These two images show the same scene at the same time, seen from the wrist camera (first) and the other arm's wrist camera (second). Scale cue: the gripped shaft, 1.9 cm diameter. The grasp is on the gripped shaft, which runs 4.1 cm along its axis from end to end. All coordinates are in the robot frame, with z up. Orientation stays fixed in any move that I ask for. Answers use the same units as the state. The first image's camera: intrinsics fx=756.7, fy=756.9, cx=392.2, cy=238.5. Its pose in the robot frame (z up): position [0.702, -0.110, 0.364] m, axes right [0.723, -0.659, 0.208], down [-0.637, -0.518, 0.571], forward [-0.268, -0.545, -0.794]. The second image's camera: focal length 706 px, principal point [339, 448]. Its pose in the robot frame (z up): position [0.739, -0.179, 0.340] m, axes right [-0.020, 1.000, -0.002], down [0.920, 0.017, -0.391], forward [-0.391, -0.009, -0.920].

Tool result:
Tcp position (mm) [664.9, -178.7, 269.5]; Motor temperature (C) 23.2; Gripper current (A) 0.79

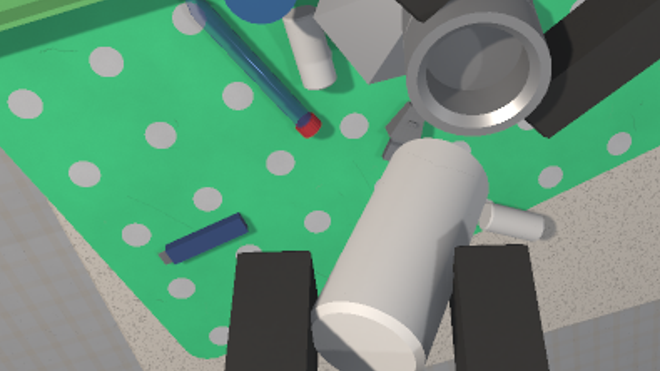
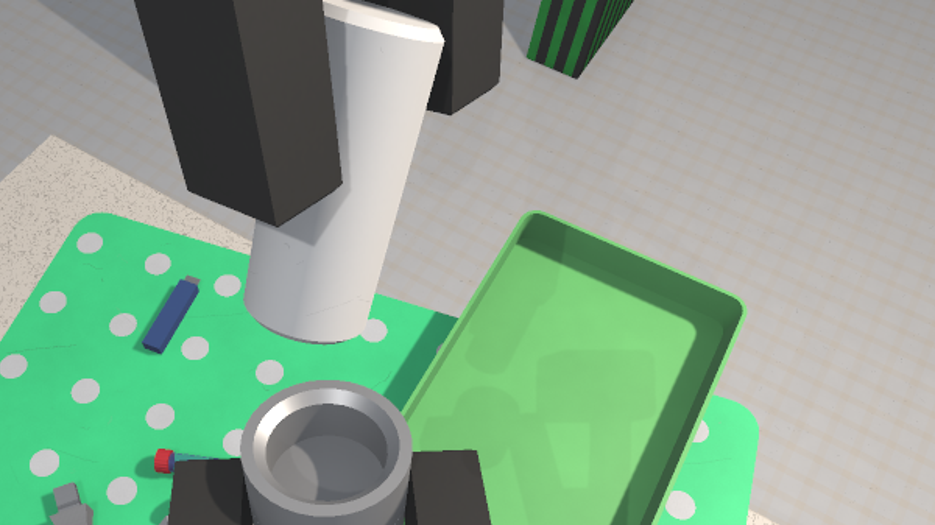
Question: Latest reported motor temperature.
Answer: 23.2 C
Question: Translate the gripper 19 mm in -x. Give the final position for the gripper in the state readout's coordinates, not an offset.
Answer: [645.9, -178.7, 269.5]
